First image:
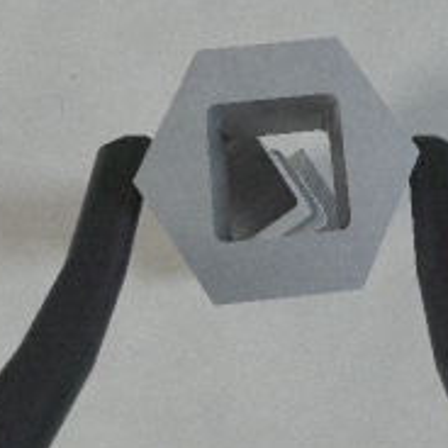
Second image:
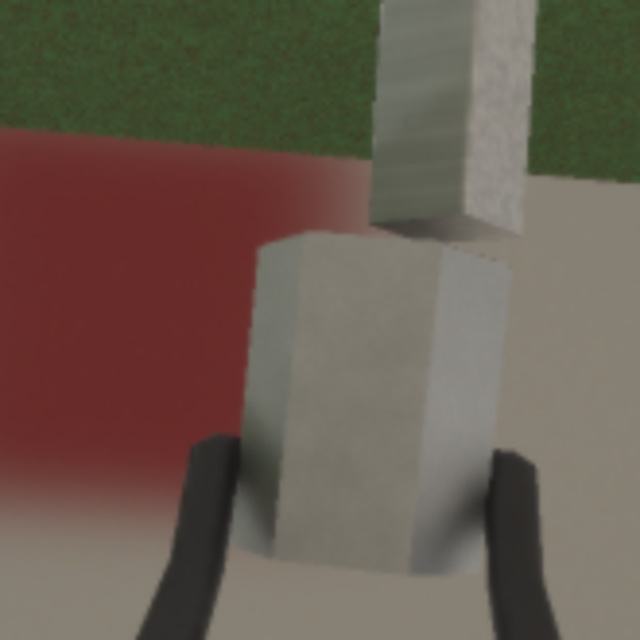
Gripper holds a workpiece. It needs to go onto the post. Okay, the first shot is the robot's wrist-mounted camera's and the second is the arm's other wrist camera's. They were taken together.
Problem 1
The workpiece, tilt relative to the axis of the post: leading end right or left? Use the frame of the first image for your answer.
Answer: Left
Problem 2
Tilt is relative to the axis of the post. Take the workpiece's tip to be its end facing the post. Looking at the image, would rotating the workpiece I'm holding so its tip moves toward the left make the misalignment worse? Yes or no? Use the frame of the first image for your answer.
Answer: Yes
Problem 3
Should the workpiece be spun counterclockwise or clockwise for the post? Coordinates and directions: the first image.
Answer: Counterclockwise
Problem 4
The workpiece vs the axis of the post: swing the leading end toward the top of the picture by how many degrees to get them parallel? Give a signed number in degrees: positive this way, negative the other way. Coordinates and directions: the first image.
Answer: 1
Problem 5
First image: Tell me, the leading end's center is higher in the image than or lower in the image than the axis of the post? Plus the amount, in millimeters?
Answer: 0 mm
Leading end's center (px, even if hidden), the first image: (281, 187)
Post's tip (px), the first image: (231, 190)
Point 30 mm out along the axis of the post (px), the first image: (203, 179)
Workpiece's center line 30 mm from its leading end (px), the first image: (278, 168)
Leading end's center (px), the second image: (383, 255)
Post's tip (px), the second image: (445, 230)
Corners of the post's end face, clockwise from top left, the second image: (364, 223), (467, 214), (525, 237), (426, 244)
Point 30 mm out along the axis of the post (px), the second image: (428, 507)
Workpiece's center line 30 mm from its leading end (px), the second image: (355, 529)
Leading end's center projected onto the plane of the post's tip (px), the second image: (385, 227)
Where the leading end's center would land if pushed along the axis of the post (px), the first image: (282, 188)
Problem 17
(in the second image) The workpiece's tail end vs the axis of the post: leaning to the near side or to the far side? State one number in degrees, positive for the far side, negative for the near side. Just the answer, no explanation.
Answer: 1
